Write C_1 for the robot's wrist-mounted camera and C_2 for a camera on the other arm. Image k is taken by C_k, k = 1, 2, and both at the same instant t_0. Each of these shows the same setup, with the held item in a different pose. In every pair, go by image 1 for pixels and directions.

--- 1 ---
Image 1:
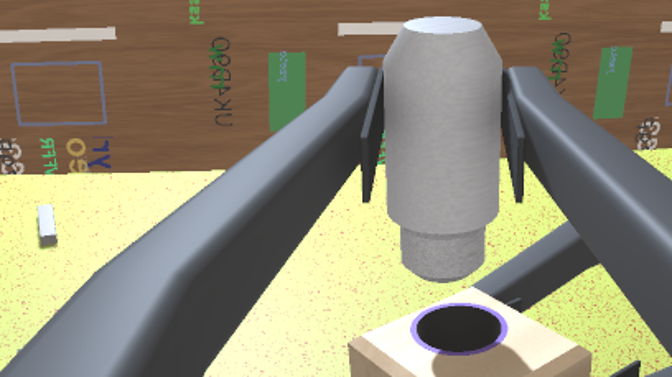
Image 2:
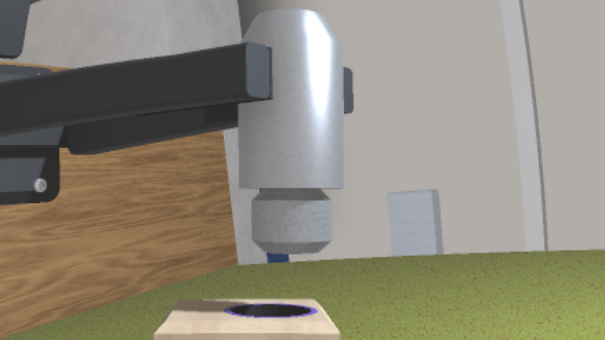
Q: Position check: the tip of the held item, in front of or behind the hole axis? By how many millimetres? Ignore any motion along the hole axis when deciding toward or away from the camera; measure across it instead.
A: 3 mm behind
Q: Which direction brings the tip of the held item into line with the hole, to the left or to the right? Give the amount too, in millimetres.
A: 3 mm right
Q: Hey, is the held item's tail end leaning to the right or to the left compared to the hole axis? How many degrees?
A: 1° right
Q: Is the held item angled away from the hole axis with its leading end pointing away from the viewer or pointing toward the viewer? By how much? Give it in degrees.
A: 0°
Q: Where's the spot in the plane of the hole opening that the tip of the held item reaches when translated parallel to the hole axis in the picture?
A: (444, 319)
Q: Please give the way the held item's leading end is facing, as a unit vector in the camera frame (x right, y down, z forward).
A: [-0.01, 0.96, 0.27]
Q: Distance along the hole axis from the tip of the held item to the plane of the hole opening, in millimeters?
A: 13 mm

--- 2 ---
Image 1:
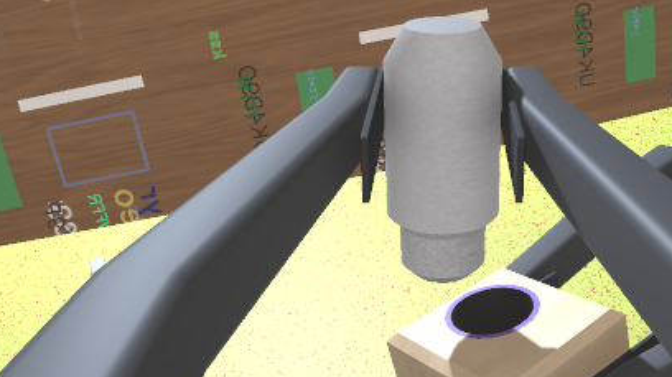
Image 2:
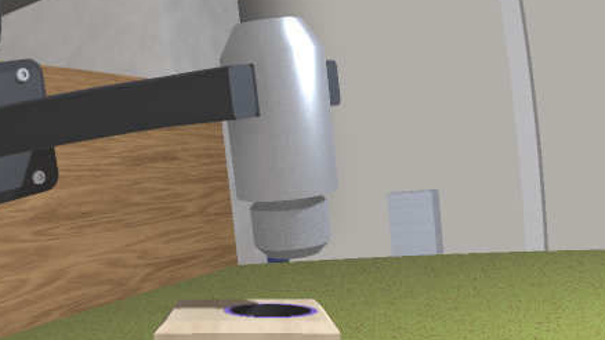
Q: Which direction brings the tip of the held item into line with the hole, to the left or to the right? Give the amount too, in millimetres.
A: 8 mm right
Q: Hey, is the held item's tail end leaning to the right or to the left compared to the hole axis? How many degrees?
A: 11° right
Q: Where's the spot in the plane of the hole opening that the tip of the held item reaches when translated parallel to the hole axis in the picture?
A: (454, 316)
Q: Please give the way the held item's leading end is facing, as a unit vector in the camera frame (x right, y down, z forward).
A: [-0.01, 0.96, 0.27]
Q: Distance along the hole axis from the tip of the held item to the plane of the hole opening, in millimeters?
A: 13 mm

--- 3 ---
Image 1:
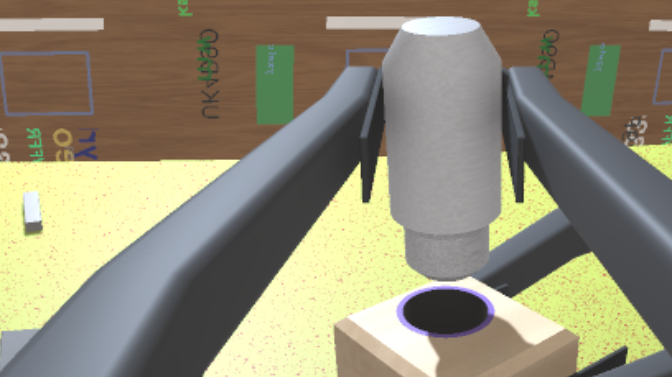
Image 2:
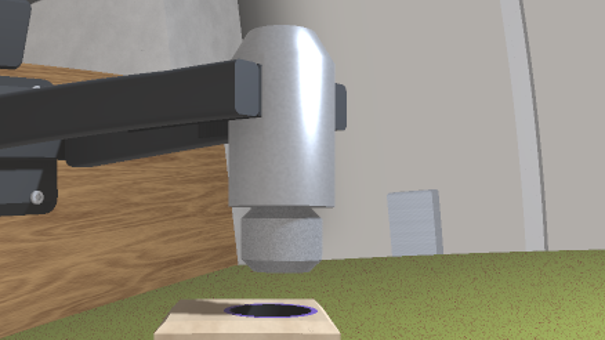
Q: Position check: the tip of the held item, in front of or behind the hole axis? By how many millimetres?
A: 3 mm behind
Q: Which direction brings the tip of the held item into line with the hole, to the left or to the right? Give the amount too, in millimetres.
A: 0 mm
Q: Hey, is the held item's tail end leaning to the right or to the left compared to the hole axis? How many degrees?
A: 2° left
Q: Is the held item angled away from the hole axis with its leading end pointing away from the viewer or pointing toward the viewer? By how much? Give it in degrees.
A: 1° away
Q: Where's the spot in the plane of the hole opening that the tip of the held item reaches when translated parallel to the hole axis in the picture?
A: (447, 302)
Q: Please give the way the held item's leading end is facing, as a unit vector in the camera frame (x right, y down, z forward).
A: [0.02, 0.96, 0.29]
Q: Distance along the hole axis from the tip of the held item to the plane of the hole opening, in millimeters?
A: 9 mm

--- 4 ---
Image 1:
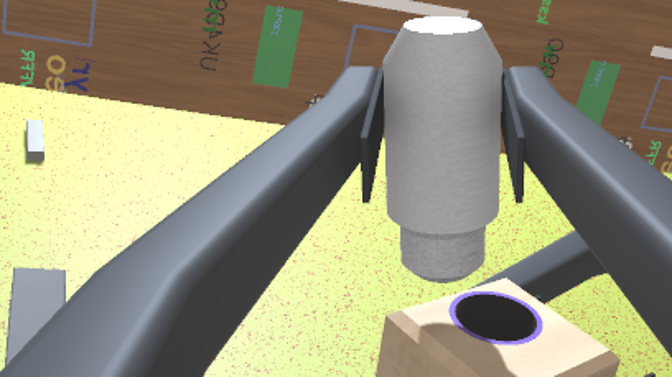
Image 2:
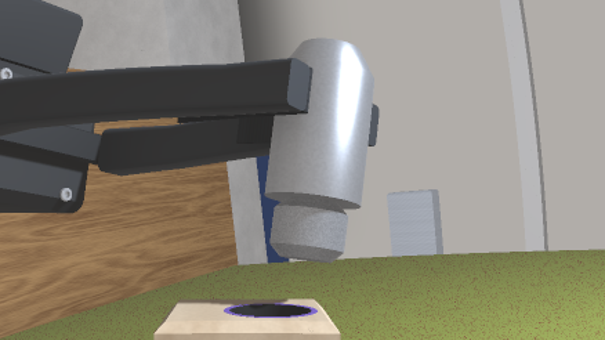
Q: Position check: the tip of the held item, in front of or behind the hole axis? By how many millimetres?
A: 2 mm in front
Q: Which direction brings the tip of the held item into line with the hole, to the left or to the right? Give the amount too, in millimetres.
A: 13 mm right
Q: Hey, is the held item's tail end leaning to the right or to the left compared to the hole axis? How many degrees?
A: 10° left
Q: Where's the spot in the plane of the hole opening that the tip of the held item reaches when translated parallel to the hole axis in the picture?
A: (434, 309)
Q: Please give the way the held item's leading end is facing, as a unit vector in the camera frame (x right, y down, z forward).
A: [-0.01, 0.96, 0.27]
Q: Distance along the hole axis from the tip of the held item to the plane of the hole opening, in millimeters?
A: 11 mm
